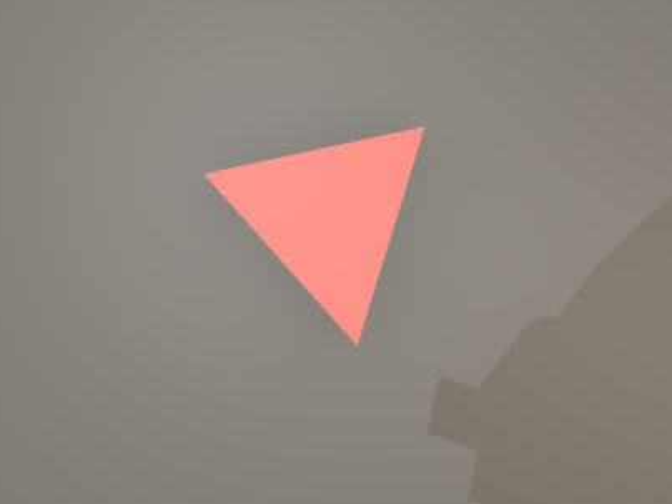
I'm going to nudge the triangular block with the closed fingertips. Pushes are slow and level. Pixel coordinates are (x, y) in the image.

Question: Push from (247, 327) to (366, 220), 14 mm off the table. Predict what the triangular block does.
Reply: It slides, and turns counterclockwise by about 45° (seen from above).
